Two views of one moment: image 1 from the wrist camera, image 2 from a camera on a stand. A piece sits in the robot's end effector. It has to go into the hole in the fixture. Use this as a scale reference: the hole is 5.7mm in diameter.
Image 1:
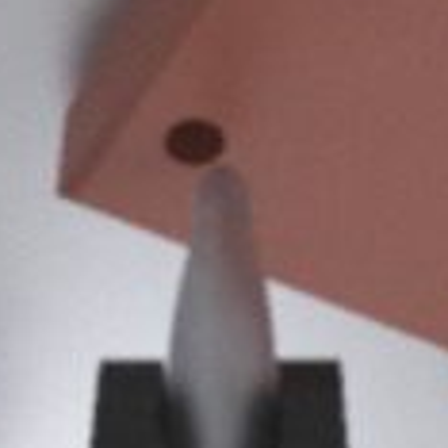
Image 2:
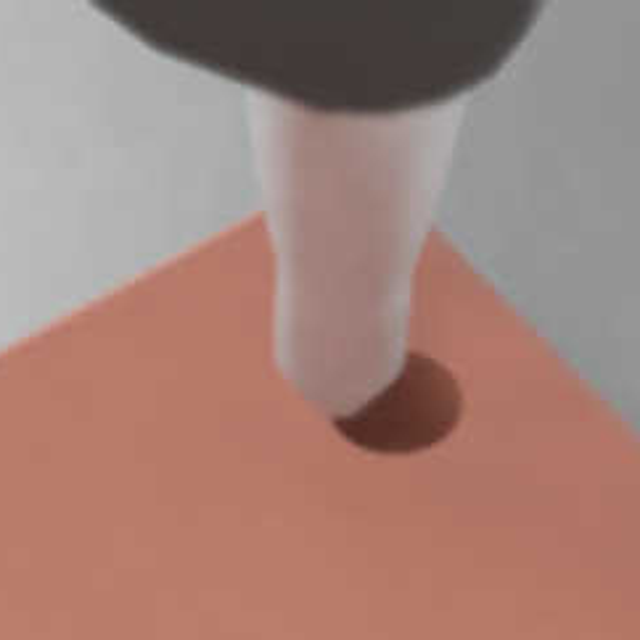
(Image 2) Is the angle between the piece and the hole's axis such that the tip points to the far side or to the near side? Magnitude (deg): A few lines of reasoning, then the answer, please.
If it were straight, the piece would be seen about 40° from end-on
It's seen about 39° from end-on
Its back end leans 40 - 39 = 1° to the near side, so its tip points to the far side
Answer: 1° to the far side

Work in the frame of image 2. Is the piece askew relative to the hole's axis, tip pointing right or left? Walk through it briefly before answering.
Tip at (337, 394)
10 mm back along its center line: (347, 233)
If it were straight, that would be at (336, 229)
The difference has a component of 11.0 px right
At about 25.41 px/mm, that's 11.0 / 25.41 = 0.4 mm
Its back end leans asin(0.4 / 10) = 2° that way, so its tip points left
Answer: left

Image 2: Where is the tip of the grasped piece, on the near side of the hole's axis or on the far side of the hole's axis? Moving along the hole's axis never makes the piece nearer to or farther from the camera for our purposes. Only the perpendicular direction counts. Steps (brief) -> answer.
Image 2: tip at (337, 394), hole at (394, 402)
Image 1: tip at (224, 174), hole at (194, 142)
Let g be the gap along the axis, d the offset away from image 2's camera, and s the offset to the right in image 2
s ≈ -2.4 mm
In image 2 it looks 0.3 mm out along the axis: 0.65 g + 0.76 d + 0.01 s = 0.3
In image 1 it looks 2.8 mm across the axis (right is positive): -0.89 d - 0.46 s = 2.8
Solving: g = 2.7 mm, d = -1.9 mm
Answer: near side
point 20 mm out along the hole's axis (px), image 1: (189, 305)
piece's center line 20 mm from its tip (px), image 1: (222, 333)
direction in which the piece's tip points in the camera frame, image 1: [0.00, -0.50, 0.87]
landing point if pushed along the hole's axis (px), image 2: (337, 437)
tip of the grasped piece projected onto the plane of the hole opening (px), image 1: (224, 154)
